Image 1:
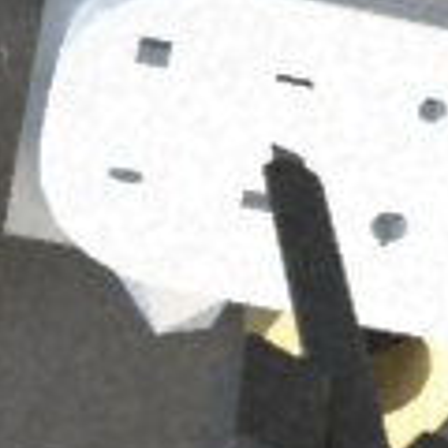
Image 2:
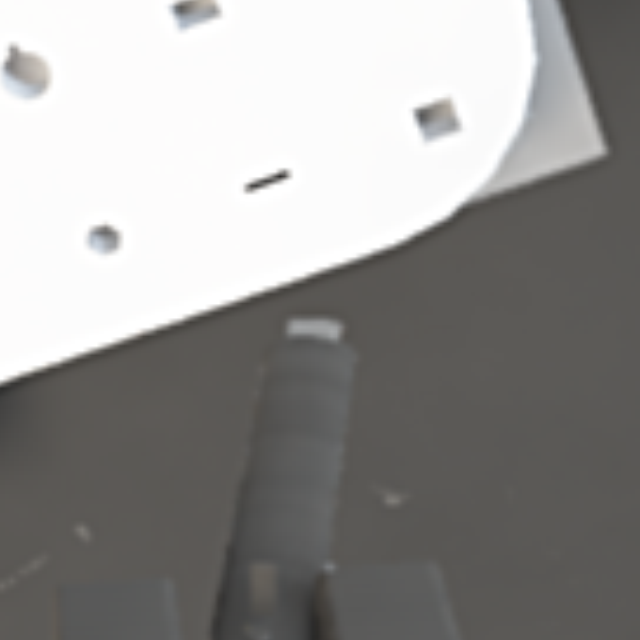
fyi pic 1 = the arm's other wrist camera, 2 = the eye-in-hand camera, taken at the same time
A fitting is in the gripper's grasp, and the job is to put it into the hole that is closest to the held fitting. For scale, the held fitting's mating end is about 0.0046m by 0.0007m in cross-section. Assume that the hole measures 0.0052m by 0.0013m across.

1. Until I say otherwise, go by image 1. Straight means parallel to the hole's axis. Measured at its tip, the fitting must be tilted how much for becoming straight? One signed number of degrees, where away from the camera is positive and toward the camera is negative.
+2°
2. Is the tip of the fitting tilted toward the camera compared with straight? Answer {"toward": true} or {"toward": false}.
{"toward": true}
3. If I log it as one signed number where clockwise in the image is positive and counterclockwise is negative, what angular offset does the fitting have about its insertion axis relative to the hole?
21°
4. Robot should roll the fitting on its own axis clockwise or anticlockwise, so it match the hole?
anticlockwise
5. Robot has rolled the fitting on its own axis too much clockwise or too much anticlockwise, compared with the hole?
clockwise
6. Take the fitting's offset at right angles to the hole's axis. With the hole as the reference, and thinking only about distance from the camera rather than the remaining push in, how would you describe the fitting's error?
Closer to the camera than the target
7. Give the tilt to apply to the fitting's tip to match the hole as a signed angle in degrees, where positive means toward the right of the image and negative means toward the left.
+9°
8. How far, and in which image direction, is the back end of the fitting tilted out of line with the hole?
9° to the right
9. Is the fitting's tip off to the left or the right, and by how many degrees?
The left, 9°
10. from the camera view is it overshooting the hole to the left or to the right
to the left
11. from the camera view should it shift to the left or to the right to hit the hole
to the right
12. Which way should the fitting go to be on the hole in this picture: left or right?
right
